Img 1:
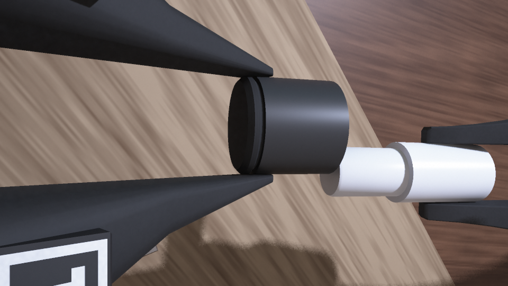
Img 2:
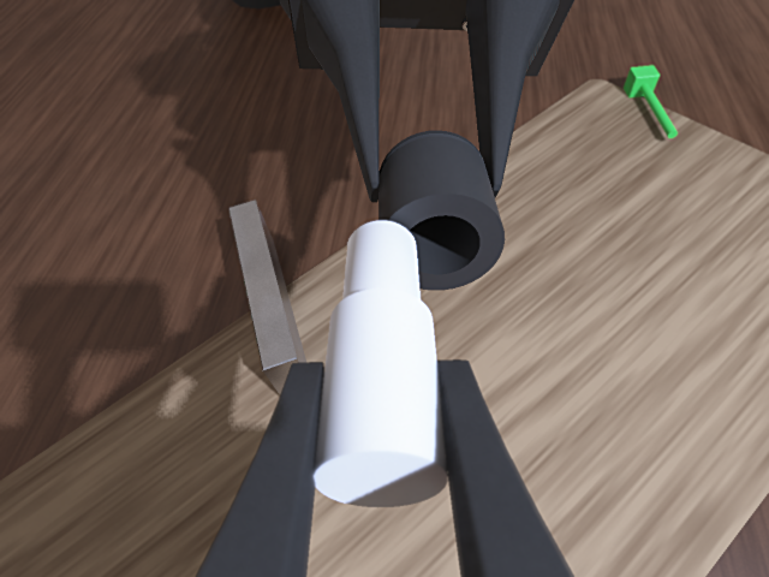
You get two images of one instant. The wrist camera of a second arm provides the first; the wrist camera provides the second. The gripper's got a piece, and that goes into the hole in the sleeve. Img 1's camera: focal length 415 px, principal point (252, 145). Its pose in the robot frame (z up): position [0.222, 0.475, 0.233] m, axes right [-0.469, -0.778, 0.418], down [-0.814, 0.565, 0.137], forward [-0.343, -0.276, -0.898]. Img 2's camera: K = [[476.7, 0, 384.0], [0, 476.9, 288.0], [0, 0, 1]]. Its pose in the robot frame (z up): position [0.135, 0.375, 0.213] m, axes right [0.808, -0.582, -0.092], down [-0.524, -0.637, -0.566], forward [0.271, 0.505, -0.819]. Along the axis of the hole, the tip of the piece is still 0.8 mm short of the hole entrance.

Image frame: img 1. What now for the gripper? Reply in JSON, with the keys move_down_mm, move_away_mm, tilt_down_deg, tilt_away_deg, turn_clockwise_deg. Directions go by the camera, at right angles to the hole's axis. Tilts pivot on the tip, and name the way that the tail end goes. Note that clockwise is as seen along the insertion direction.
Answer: {"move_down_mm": -12.3, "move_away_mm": 0.2, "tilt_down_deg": -1, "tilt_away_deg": 1, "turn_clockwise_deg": 0}
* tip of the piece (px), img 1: (329, 171)
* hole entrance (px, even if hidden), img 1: (326, 127)
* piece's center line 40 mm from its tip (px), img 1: (449, 172)
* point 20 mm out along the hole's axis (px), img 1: (388, 129)
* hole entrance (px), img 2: (441, 246)
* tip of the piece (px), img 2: (381, 246)
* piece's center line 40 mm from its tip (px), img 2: (380, 424)
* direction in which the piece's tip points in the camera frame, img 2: [0.00, -0.71, 0.71]
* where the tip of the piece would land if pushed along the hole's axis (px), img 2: (381, 244)
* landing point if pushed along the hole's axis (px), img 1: (326, 171)
